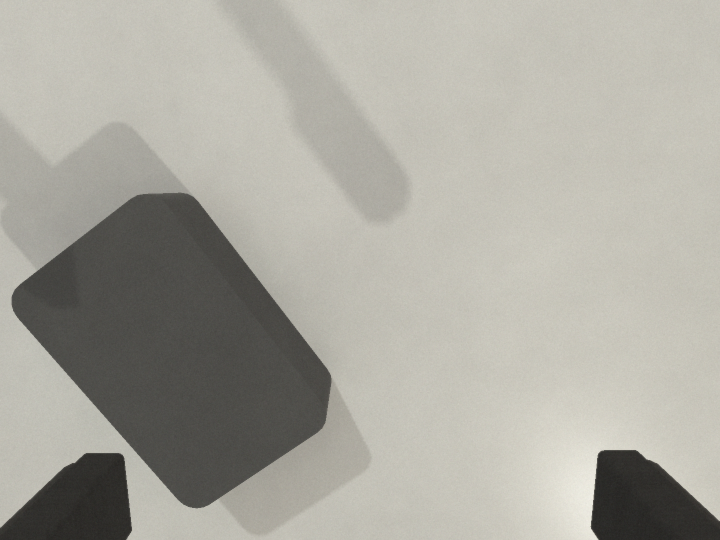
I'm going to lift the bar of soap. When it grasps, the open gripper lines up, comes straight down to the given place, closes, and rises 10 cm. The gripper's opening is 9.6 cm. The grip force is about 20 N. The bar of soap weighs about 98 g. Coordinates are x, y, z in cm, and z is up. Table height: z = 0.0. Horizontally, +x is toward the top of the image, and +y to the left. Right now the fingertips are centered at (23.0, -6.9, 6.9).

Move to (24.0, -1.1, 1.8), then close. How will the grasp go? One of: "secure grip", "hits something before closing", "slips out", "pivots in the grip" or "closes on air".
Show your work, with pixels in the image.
Open fingertips: (21, 359) and (328, 357)
Their height above the table: 1.8 cm
Way in: clear.
The fingers overlap it by 0.8 cm from their tips.
Width at the pads: 7.7 cm
Once gripped, the pads press on it about 20° from head-on.
Weight: about 98 g
Center of mass: (188, 346), 0.3 cm horizontally from the middle of where it's gripped
The pads can hold that.
Answer: secure grip
